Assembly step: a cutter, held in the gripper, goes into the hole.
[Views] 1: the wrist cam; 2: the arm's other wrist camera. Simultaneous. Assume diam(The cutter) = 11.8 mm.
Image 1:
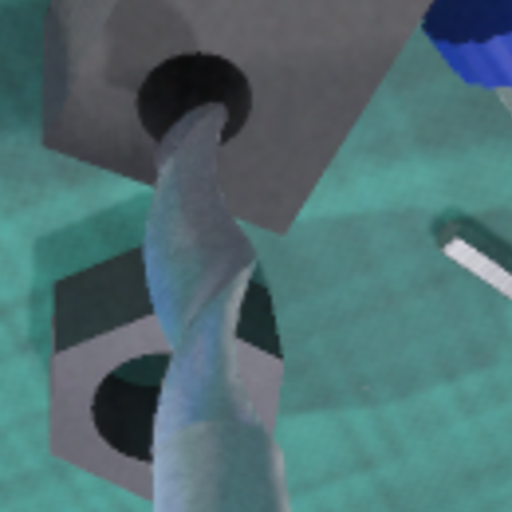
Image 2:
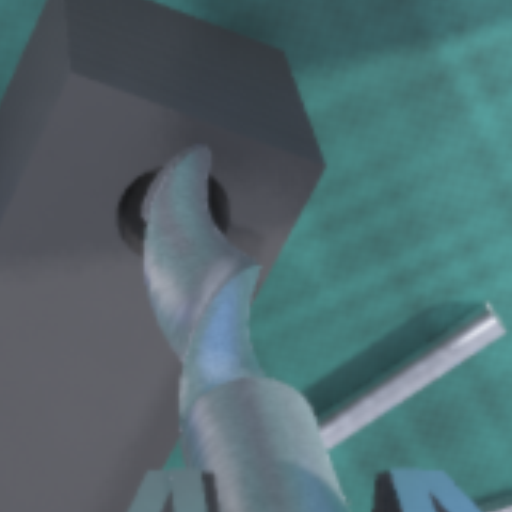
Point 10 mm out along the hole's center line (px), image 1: x=201, y=149
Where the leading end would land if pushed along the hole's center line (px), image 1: x=190, y=134
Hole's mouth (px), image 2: x=173, y=215

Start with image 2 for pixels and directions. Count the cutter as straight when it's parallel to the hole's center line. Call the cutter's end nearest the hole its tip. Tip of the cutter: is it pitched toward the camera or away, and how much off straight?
Away, 4°

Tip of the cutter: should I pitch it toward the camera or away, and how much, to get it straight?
Toward, 4°
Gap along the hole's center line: 0.6 mm
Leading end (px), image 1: x=190, y=137

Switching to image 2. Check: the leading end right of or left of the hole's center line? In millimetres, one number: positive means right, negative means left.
1.0
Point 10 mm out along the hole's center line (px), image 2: x=181, y=261

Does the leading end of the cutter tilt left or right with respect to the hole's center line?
Left

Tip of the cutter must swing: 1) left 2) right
2
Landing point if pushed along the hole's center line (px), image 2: x=176, y=182

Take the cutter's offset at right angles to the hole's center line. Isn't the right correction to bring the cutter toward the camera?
No
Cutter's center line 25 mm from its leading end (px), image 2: x=207, y=291
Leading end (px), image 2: x=176, y=185
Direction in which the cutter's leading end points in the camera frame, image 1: [0.05, -0.57, 0.82]
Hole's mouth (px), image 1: x=194, y=102

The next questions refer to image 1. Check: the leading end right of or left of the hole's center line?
Left
